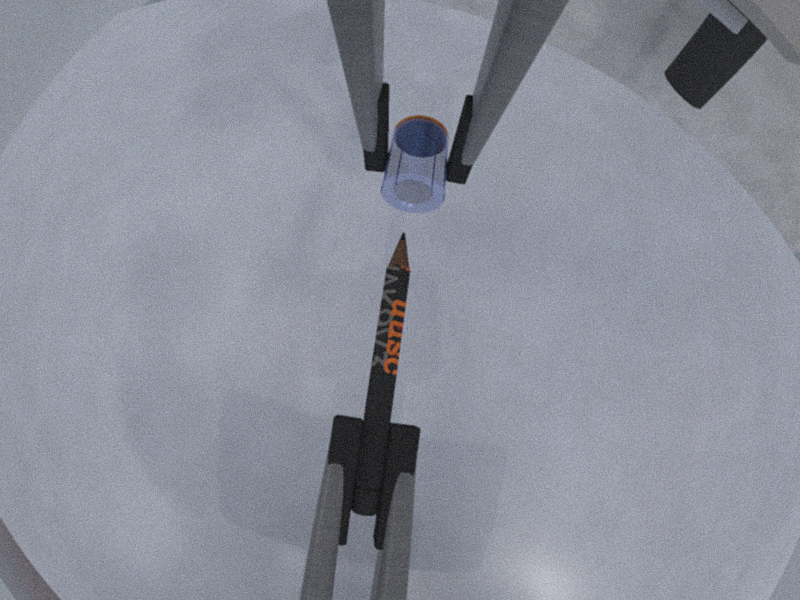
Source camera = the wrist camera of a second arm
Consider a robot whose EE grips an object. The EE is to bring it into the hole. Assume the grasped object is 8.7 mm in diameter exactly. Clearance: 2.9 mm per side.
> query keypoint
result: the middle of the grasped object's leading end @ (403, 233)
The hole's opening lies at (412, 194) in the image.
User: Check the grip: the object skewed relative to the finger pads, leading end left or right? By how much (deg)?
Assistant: 0°
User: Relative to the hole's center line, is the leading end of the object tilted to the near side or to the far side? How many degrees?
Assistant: 0°
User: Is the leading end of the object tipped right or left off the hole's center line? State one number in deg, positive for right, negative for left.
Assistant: 0
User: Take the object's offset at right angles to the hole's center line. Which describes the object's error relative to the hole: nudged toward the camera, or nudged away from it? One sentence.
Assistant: It's nudged toward the camera.
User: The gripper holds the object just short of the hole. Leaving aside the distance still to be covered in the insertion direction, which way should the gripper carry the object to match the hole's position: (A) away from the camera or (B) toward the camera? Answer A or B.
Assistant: A
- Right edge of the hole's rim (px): (431, 197)
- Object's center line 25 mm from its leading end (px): (393, 302)
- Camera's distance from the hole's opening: 12.2 cm
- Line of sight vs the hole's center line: 52°
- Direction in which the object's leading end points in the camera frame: [0.13, -0.93, 0.33]
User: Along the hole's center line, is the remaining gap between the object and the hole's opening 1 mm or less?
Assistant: No
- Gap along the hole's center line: 19 mm
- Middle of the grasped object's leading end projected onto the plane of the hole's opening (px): (410, 189)
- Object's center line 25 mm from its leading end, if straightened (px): (393, 302)
